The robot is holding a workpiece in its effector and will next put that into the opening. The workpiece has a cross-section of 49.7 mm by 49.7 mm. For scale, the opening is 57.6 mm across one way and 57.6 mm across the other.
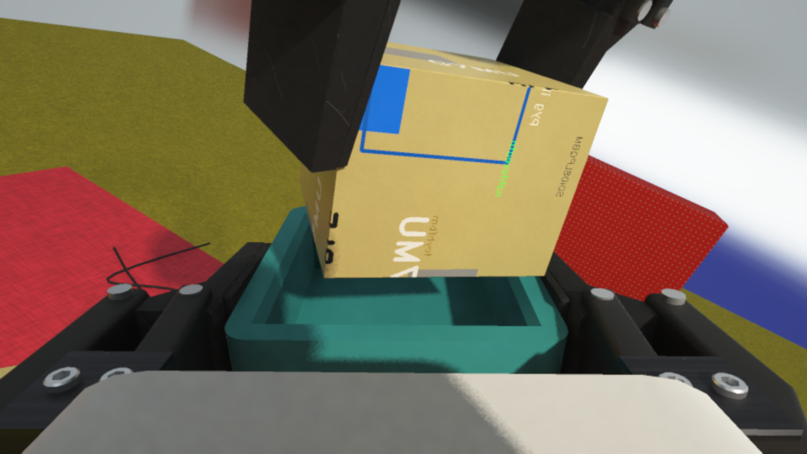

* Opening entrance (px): [397, 256]
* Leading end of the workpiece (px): [407, 223]
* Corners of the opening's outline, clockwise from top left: [310, 214], [484, 215], [529, 320], [263, 318]
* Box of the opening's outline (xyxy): [263, 214, 529, 320]
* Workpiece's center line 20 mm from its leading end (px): [423, 147]
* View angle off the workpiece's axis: 65°
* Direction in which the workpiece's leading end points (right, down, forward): [-0.17, 0.89, 0.43]
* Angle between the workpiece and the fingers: 14°
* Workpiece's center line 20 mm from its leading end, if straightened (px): [409, 145]
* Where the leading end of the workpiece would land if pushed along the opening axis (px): [407, 264]
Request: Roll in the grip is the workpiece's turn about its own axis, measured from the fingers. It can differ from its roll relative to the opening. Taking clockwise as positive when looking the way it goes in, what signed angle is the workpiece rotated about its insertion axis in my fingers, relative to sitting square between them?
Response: 28°
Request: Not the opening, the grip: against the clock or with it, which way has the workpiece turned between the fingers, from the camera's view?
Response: with
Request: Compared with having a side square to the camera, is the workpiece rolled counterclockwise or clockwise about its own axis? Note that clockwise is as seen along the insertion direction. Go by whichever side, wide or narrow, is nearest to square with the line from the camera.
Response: Counterclockwise
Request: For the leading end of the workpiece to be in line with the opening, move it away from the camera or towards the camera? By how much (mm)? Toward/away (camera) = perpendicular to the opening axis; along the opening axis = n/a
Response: Away, 4.6 mm
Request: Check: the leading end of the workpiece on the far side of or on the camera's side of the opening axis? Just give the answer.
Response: Camera's side
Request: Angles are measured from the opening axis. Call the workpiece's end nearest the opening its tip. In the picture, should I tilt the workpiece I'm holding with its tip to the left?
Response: No
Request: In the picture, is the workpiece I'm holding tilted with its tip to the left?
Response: Yes
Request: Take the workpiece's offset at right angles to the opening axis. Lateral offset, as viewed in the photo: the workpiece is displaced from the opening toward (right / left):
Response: Right
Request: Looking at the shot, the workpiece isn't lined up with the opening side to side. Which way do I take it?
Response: Left
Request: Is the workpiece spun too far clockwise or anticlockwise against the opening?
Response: anticlockwise
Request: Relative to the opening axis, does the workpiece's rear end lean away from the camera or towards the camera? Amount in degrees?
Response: Towards, 1°
